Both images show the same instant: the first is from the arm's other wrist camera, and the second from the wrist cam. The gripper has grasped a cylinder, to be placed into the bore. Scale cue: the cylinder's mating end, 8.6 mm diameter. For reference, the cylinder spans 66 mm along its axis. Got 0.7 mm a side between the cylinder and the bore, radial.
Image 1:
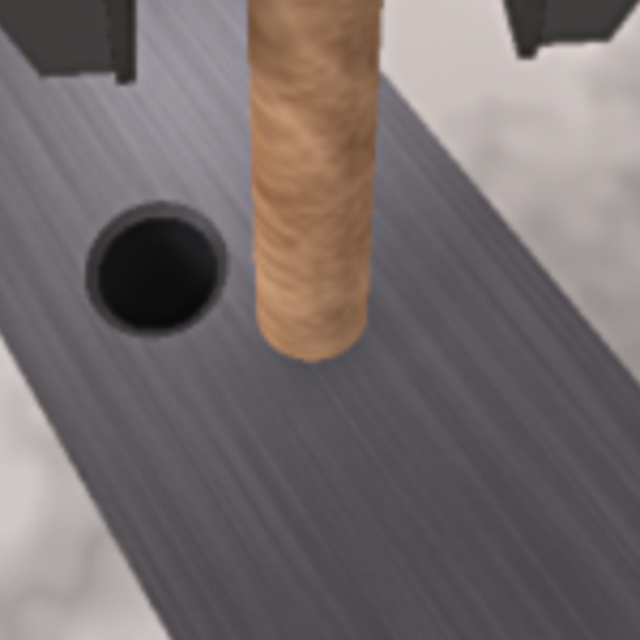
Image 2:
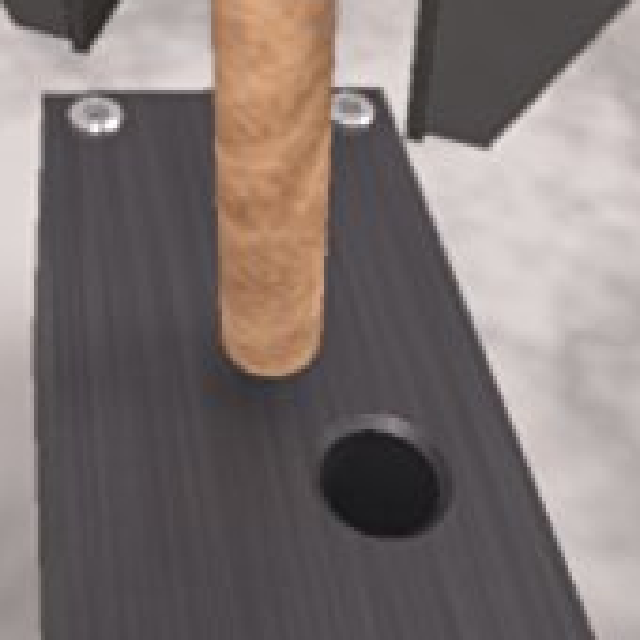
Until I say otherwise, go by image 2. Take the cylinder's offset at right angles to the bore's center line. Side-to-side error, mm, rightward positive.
-11.5 mm

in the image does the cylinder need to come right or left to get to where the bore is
right

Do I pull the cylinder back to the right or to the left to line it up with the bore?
right

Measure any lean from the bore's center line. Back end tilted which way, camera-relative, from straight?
Toward the camera.

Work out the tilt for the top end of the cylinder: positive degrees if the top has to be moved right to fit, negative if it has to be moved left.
+5°

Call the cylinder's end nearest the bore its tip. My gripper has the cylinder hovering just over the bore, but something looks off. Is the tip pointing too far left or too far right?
Too far right.

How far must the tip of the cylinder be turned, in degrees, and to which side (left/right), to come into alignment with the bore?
5 degrees, left

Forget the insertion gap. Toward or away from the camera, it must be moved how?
Toward the camera

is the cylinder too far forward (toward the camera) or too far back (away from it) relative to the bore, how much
too far back, 8.2 mm

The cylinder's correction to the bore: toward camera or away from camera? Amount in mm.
Toward camera, 8.2 mm.
